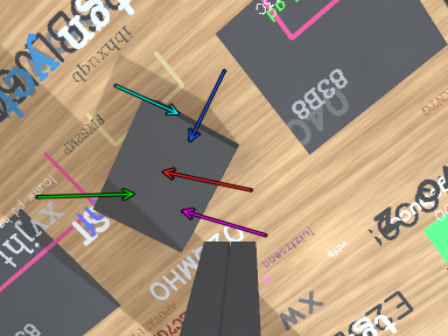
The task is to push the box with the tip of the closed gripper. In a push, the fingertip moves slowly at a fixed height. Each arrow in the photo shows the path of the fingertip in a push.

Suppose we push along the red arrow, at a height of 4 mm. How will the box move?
It slides along with almost no turn.
